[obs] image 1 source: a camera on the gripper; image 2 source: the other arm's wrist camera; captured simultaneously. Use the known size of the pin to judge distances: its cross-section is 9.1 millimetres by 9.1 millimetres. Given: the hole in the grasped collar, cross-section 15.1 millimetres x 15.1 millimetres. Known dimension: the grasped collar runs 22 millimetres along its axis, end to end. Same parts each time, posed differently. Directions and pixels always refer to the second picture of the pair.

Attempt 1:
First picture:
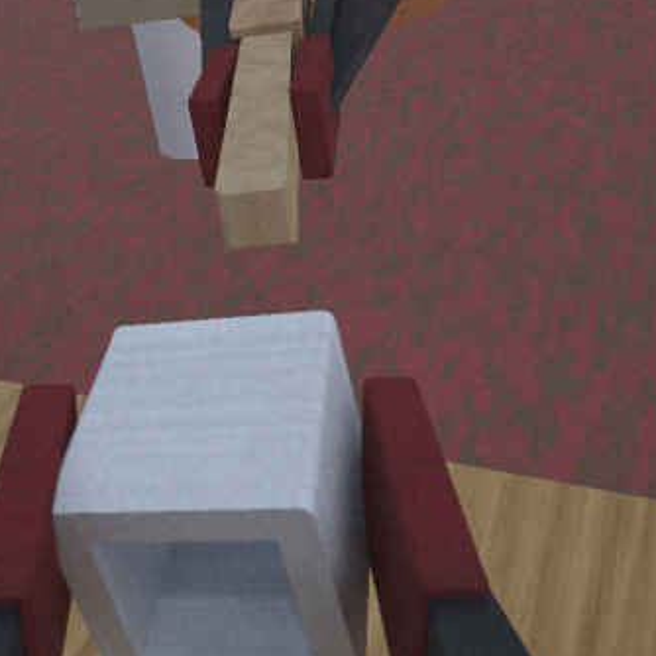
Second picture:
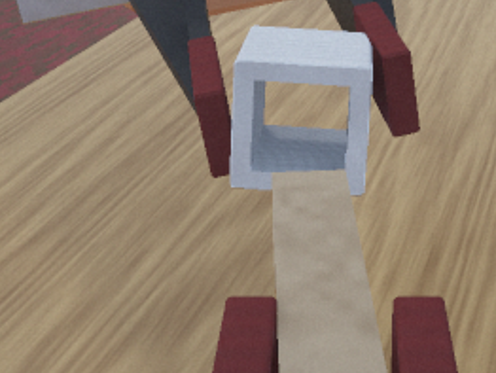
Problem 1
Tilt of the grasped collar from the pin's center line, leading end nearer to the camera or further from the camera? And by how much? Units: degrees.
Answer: nearer, 5 degrees
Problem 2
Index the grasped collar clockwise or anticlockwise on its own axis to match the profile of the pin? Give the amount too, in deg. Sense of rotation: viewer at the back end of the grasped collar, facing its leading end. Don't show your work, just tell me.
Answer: clockwise, 4 degrees
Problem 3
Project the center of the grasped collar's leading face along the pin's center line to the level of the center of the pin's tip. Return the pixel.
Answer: (310, 226)
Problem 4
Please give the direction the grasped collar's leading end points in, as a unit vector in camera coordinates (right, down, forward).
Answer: [-0.03, 0.23, -0.97]

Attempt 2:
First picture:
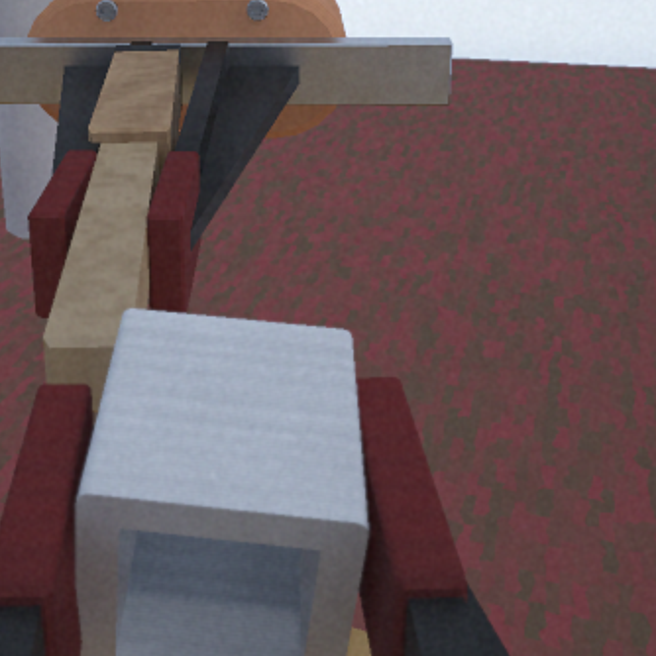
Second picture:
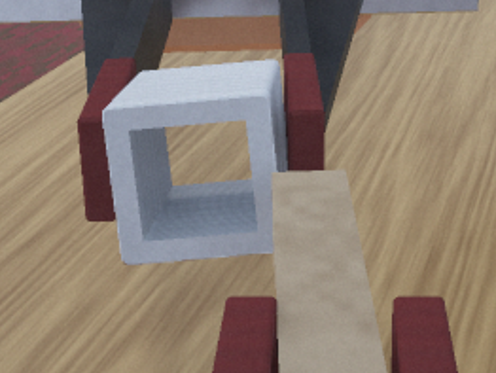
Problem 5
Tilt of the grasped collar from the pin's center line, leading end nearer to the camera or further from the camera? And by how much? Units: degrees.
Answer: nearer, 8 degrees
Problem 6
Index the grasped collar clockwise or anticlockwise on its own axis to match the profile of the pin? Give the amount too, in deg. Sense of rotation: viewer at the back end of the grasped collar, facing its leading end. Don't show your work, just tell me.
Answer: anticlockwise, 5 degrees
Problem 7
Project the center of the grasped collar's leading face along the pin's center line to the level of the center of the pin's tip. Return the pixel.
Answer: (191, 202)
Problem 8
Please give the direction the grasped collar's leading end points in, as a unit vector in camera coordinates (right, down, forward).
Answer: [0.00, 0.16, -0.99]

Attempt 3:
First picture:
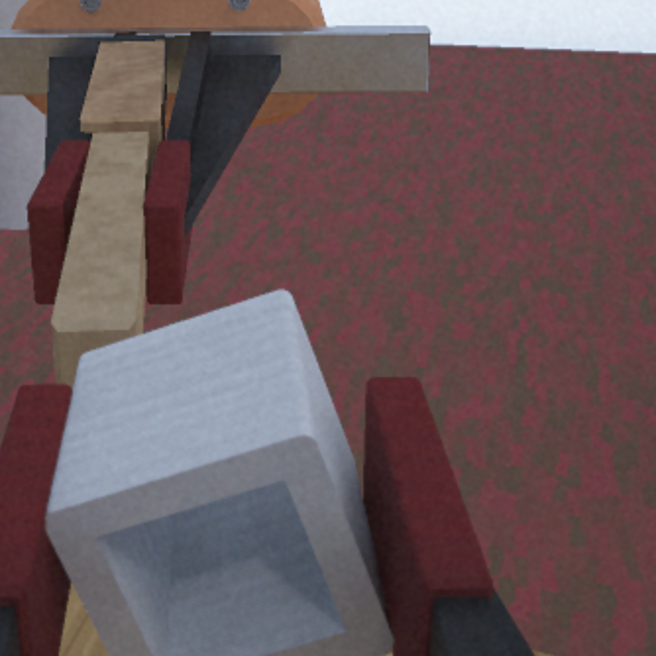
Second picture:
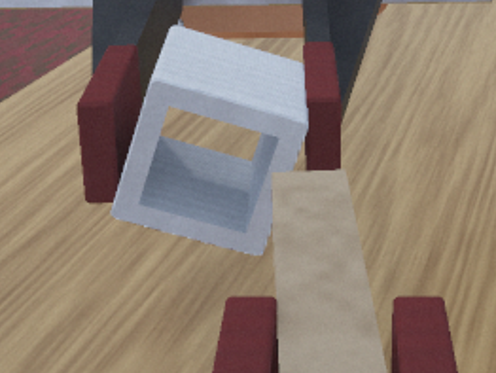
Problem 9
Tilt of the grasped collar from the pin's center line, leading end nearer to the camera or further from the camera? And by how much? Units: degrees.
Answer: further, 1 degree
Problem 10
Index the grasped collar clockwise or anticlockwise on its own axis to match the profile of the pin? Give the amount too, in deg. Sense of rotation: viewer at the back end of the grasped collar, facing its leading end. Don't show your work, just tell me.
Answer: clockwise, 19 degrees
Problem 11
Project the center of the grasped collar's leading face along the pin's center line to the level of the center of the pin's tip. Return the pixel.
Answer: (204, 205)
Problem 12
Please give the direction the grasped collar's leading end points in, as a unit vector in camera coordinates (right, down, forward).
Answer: [0.05, 0.31, -0.95]

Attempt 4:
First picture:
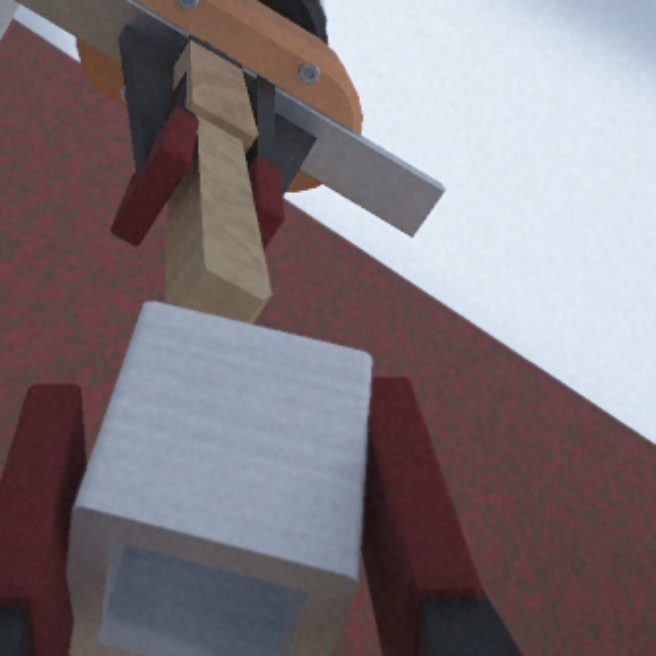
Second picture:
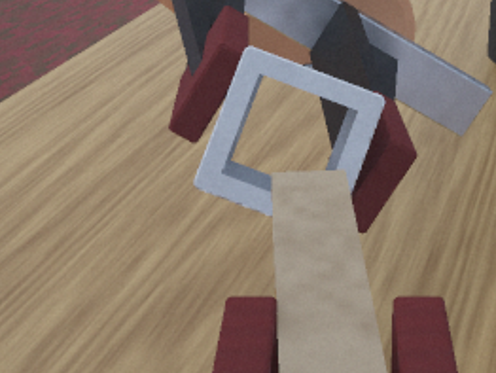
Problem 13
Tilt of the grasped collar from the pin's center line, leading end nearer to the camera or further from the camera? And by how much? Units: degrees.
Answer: nearer, 21 degrees
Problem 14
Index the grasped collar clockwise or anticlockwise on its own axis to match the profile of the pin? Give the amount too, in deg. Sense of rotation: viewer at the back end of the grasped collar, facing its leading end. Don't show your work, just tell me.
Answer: clockwise, 22 degrees
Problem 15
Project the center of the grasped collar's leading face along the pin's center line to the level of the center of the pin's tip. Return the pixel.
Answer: (294, 199)
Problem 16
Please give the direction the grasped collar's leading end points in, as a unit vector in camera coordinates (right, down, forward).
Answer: [0.05, -0.07, -1.00]

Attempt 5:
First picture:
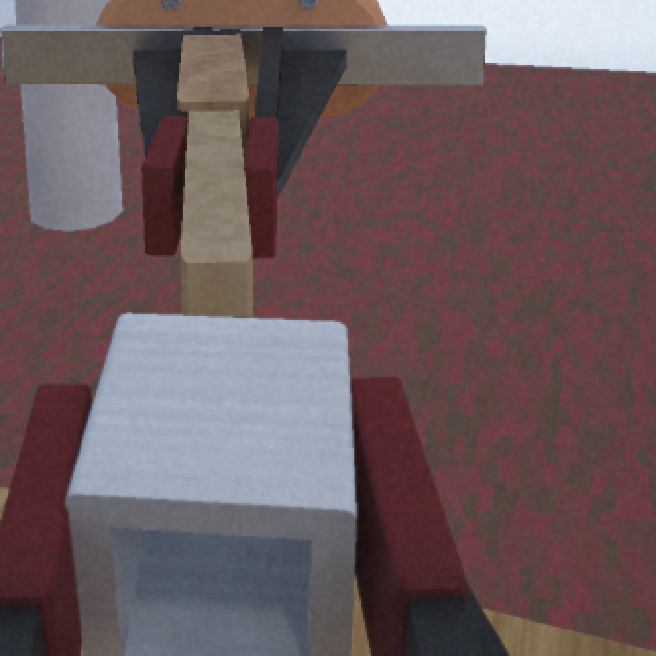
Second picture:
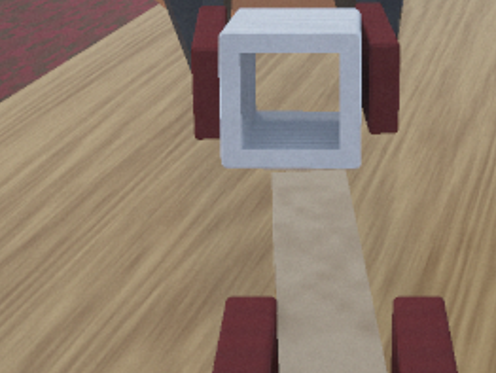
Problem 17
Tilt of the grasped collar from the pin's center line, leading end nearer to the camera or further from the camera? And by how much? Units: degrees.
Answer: nearer, 8 degrees
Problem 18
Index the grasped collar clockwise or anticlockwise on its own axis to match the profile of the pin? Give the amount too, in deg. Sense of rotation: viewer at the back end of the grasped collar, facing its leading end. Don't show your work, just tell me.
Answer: 0 degrees
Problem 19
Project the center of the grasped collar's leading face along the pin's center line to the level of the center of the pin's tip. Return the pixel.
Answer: (298, 185)
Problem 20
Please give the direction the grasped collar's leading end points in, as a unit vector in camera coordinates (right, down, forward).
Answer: [-0.02, 0.17, -0.98]

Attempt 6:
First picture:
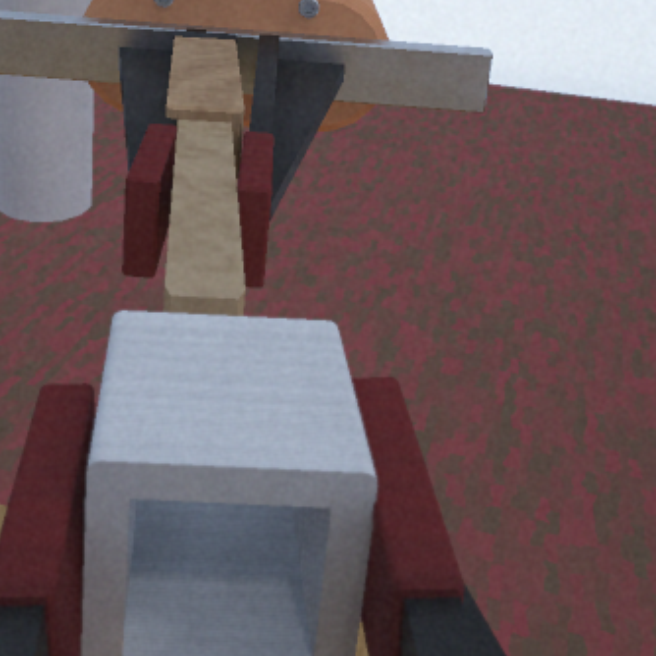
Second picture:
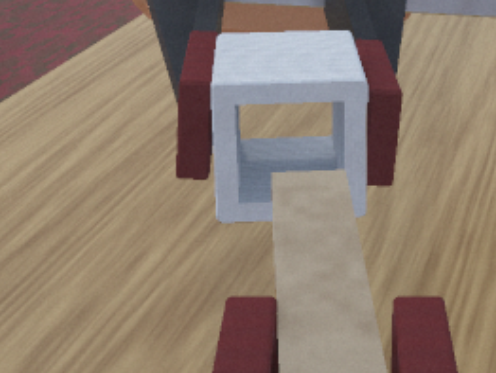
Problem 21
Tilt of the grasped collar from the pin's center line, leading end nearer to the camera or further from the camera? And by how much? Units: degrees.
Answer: 0 degrees
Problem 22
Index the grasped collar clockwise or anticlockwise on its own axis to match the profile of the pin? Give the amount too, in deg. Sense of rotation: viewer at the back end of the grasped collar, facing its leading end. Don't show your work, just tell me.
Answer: 0 degrees
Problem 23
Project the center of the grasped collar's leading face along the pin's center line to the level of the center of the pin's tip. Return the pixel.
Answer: (295, 204)
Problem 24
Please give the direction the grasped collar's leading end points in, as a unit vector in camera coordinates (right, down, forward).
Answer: [0.09, 0.30, -0.95]
